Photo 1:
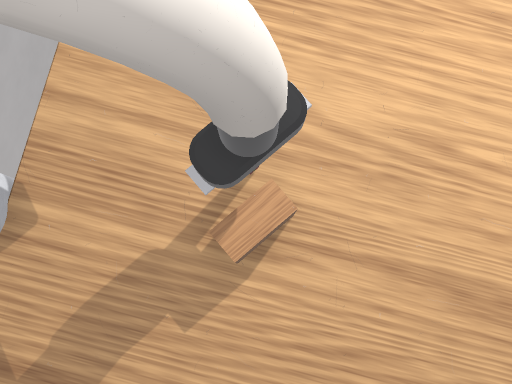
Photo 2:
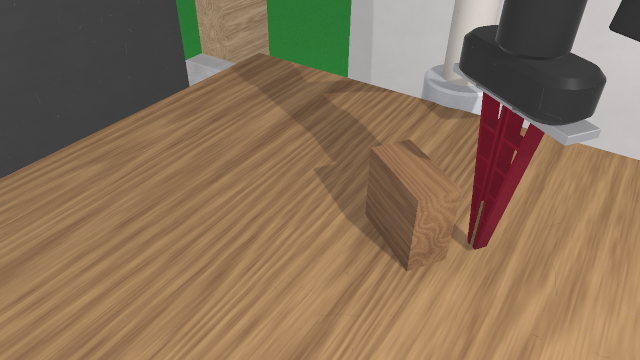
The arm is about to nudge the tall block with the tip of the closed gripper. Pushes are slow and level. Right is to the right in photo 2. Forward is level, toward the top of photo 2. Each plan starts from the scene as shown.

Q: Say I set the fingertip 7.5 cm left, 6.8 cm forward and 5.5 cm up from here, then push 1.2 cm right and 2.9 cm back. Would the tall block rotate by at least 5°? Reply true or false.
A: false

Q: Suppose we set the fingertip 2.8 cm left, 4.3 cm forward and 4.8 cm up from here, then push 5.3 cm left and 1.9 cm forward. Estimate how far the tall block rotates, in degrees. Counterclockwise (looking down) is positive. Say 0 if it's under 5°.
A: 23

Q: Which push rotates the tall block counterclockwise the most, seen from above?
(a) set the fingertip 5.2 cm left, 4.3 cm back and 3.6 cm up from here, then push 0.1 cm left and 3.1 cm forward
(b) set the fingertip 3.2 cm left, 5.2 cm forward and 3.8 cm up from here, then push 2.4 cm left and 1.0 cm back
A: (b)

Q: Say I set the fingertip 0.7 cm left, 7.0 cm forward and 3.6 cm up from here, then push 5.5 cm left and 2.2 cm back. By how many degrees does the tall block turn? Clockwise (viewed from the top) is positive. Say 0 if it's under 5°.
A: -21

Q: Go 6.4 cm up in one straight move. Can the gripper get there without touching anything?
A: Yes

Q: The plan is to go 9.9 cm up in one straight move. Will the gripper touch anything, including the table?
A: No

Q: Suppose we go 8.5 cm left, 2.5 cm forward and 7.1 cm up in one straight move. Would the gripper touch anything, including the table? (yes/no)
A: yes
